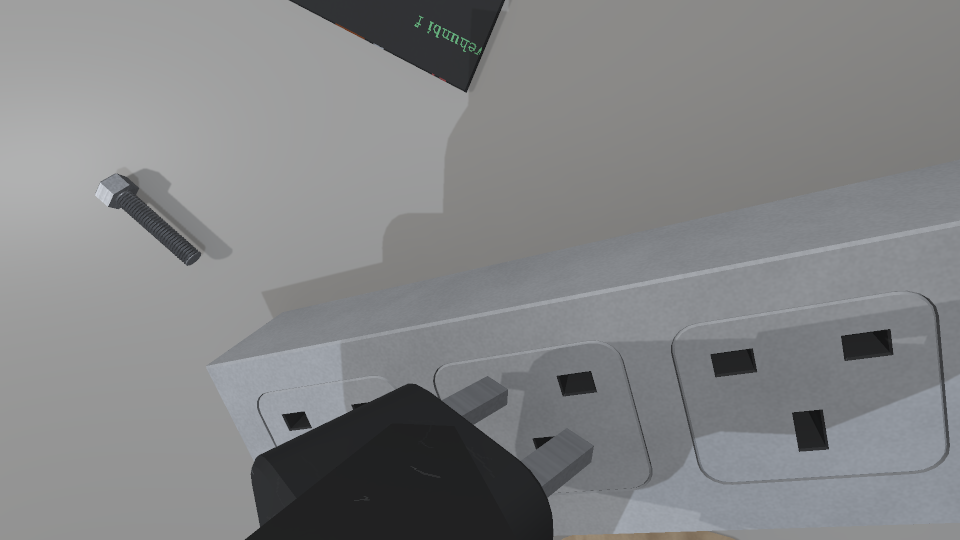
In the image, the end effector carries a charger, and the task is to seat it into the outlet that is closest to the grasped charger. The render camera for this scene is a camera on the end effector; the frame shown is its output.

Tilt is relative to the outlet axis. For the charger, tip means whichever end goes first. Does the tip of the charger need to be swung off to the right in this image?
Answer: No.

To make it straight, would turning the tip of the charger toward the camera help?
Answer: No

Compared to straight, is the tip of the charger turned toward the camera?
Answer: Yes

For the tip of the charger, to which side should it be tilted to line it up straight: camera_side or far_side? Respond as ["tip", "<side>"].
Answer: ["tip", "far_side"]

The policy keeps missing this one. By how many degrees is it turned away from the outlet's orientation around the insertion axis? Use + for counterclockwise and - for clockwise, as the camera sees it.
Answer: -21.9°

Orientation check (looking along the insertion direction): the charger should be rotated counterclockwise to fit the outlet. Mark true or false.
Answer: True

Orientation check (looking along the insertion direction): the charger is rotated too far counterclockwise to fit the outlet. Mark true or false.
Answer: False
